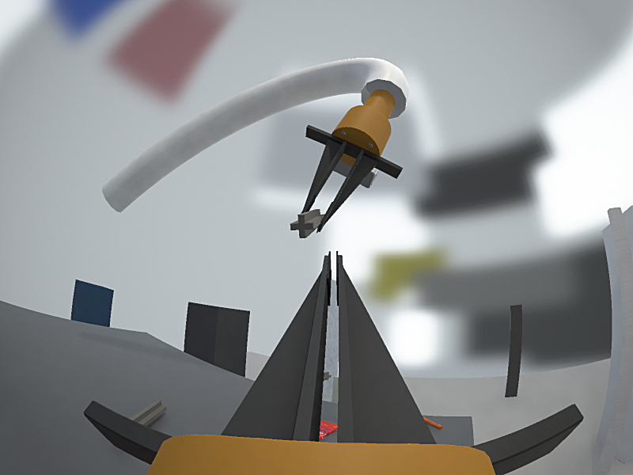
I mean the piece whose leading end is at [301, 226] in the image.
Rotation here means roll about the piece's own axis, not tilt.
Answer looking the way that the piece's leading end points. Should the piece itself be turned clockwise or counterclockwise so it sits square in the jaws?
Counterclockwise
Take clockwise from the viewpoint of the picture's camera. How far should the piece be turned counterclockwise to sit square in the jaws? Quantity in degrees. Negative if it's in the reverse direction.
-29
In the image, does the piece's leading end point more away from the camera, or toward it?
Toward
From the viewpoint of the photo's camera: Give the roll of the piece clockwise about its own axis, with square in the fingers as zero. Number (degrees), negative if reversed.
-29
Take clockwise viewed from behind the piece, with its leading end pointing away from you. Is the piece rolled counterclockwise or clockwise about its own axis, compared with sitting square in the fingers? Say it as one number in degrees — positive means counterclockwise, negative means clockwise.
-29
